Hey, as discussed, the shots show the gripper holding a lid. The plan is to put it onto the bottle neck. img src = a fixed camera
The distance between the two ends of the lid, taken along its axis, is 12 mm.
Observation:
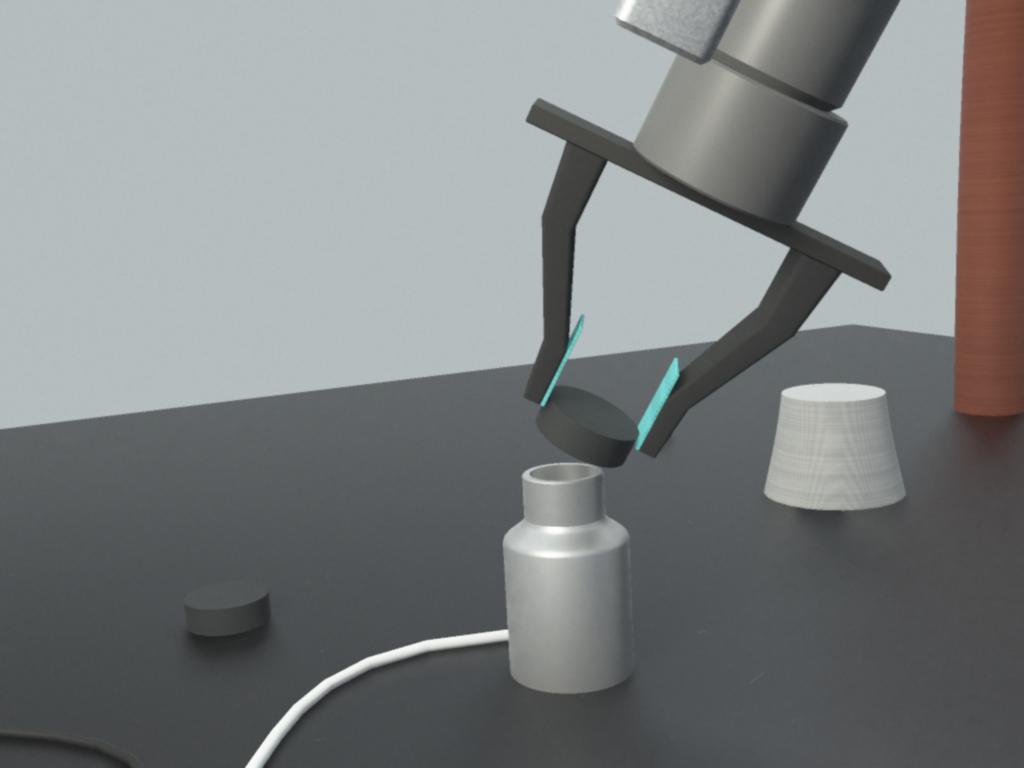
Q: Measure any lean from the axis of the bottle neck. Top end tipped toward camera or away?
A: toward

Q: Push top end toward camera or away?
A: away

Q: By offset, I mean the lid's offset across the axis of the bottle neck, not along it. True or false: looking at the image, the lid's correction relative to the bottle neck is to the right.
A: False

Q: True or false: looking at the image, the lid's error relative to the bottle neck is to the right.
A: True

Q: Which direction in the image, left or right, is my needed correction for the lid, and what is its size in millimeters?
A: Left, 7 mm

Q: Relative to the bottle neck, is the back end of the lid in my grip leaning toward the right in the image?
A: Yes

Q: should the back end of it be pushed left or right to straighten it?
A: left

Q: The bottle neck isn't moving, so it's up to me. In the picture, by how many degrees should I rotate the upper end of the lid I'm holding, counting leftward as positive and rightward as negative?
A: 27.7°
